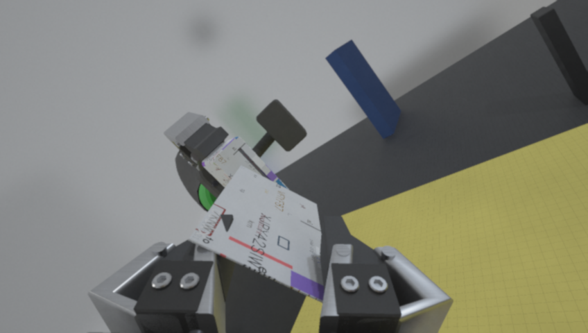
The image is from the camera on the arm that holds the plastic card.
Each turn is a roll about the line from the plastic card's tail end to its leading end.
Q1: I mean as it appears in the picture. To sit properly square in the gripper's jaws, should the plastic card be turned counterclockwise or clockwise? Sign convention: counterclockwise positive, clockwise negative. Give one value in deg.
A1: 28.1

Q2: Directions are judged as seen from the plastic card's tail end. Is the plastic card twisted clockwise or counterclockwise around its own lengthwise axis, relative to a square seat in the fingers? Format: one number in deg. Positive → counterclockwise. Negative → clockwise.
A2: -28.1

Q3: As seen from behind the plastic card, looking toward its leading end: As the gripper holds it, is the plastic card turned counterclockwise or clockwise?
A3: Clockwise

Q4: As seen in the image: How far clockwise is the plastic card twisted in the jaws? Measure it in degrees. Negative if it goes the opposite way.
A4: 28.1
